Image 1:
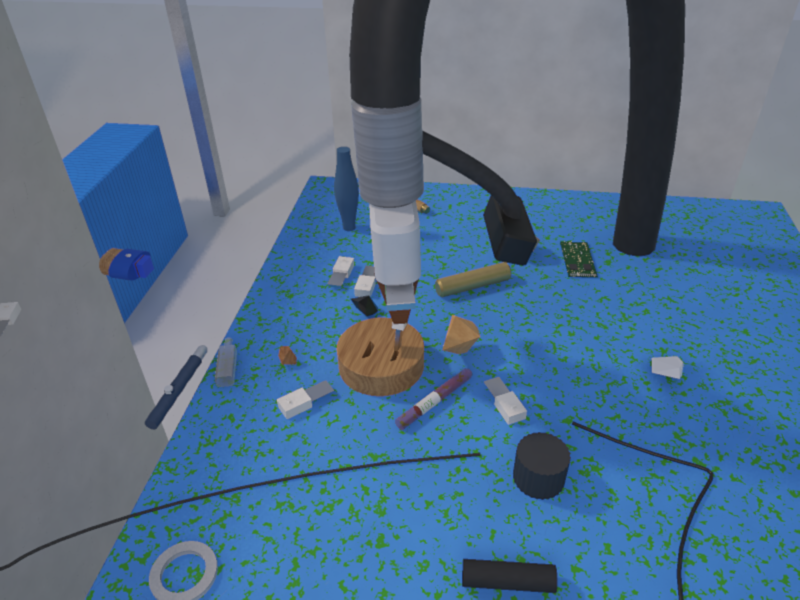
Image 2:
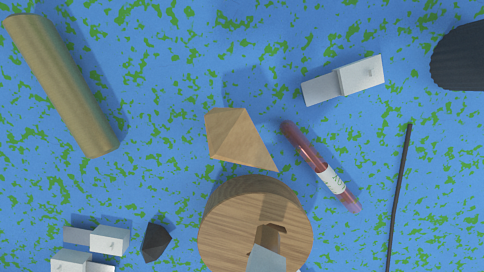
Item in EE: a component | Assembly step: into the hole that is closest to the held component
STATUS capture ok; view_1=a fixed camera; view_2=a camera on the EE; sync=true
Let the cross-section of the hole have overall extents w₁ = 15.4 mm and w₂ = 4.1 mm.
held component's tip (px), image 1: [398, 347]
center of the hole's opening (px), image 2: [276, 227]
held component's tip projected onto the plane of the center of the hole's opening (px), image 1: [398, 351]

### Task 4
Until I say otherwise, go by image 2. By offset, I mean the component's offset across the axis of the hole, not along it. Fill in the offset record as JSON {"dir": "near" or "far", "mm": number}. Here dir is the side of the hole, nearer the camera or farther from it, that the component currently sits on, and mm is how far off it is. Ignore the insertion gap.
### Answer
{"dir": "near", "mm": 3.5}

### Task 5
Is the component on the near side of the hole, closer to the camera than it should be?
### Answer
Yes

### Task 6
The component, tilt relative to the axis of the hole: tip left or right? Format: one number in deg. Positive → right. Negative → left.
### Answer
+11

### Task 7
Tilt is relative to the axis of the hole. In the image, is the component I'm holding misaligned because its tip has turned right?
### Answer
Yes
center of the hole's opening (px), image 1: [395, 355]
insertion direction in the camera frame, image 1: [0.02, 0.78, 0.63]

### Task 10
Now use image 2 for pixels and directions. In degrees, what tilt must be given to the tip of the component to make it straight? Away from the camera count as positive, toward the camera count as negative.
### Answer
-9°

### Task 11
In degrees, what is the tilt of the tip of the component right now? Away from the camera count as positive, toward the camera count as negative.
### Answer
+9°
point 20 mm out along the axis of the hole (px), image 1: [394, 337]
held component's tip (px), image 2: [269, 229]
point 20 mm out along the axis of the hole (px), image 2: [283, 257]

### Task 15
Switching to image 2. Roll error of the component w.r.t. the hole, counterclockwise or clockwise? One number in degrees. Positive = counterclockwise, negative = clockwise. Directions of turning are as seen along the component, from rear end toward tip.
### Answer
0

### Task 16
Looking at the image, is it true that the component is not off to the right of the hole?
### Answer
Yes
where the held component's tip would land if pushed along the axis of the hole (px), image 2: [268, 224]
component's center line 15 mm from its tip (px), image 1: [399, 331]

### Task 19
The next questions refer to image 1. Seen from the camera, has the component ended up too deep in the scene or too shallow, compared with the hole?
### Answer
Too deep
